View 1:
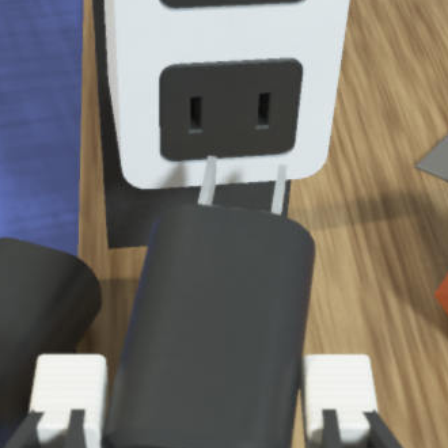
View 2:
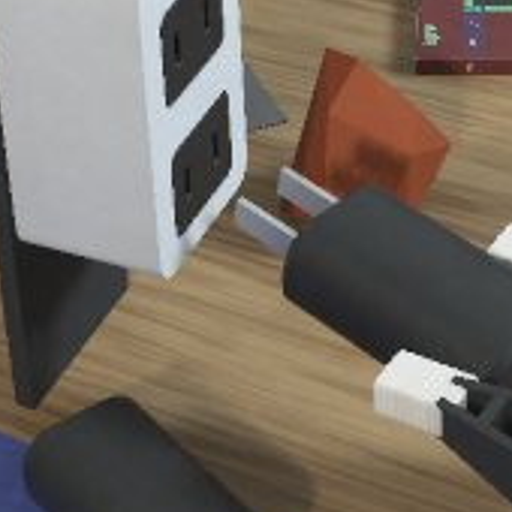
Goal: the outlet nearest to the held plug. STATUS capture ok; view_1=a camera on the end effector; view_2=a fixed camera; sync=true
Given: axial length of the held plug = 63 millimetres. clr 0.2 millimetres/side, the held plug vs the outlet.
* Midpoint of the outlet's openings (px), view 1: [229, 112]
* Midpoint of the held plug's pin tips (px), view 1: [247, 171]
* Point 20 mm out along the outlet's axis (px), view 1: [248, 178]
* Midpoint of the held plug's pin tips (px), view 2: [258, 194]
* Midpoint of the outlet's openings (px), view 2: [202, 164]
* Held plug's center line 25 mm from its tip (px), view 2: [361, 260]
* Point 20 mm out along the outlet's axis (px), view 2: [299, 186]
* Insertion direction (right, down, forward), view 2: [-0.82, -0.20, 0.53]
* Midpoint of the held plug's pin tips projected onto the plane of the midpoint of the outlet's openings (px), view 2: [207, 182]
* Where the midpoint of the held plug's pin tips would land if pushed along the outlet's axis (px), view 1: [237, 137]
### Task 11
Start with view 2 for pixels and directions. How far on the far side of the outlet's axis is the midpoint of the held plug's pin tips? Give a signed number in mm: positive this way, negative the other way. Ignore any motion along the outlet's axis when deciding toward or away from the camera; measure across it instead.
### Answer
4.7
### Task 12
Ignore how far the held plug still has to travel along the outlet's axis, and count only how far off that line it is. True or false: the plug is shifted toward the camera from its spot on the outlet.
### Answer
False
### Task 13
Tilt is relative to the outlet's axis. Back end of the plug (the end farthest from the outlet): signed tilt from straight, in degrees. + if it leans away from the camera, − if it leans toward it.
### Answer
-7°
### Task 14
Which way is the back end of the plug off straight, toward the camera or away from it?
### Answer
Toward the camera, by 7°.
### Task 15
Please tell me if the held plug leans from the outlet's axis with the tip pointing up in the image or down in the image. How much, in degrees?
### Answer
18° up
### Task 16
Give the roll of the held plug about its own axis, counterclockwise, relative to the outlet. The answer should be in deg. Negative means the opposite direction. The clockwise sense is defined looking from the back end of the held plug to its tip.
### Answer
1
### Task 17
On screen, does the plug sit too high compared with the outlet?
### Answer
No
